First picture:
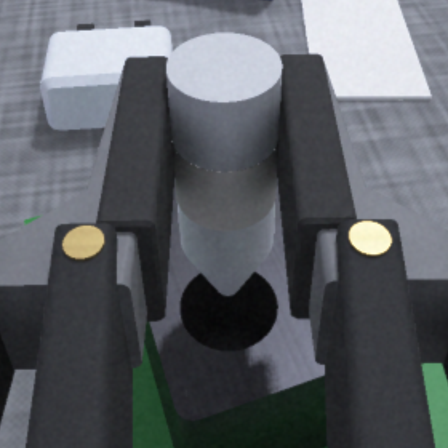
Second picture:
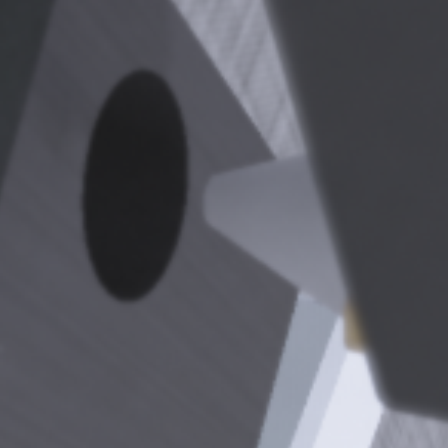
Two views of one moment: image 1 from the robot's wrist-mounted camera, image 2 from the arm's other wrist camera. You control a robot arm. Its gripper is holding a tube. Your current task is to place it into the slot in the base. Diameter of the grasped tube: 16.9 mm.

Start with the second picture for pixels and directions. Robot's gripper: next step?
It's lined up and straight, so push it straight in.

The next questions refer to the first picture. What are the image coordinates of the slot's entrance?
[228, 305]

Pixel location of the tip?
[227, 286]

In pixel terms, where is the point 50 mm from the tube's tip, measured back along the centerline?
[224, 83]

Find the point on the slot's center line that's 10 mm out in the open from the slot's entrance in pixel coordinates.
[228, 275]

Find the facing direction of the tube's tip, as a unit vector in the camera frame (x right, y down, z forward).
[0.01, 0.79, 0.61]

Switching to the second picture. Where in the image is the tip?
[214, 200]

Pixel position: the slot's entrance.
[139, 189]

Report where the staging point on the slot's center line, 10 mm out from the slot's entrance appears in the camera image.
[246, 211]

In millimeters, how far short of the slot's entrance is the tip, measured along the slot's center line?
7.1 mm

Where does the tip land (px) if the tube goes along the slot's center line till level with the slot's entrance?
[138, 184]

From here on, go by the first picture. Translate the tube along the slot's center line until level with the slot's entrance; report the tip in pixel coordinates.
[228, 307]
